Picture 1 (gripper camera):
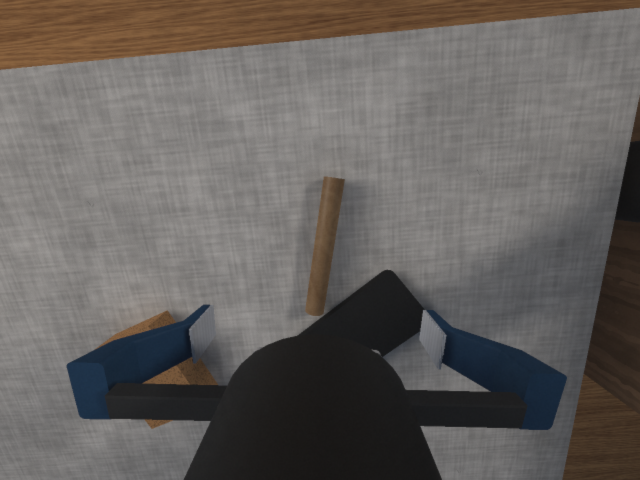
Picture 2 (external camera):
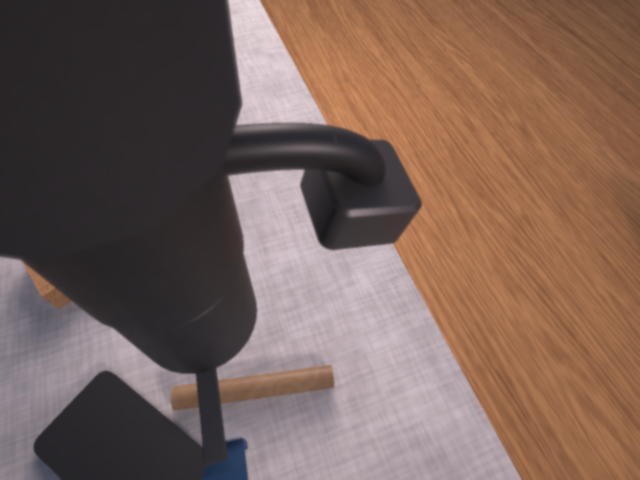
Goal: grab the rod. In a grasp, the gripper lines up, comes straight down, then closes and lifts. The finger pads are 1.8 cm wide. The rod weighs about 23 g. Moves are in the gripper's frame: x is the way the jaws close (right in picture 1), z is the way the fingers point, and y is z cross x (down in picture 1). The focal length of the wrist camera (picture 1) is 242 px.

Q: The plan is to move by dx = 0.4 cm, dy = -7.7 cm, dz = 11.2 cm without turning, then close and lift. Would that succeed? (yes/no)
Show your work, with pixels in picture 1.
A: Open fingertips: (265, 175) and (385, 178)
Their height above the table: 0.8 cm
Way in: clear.
The fingers overlap it by 1.1 cm from their tips.
Width at the pads: 1.9 cm
Once gripped, the pads press on it head-on.
Weight: about 23 g
Center of mass: (323, 248), 6.4 cm horizontally from the middle of where it's gripped
The pads can hold that.
Answer: yes
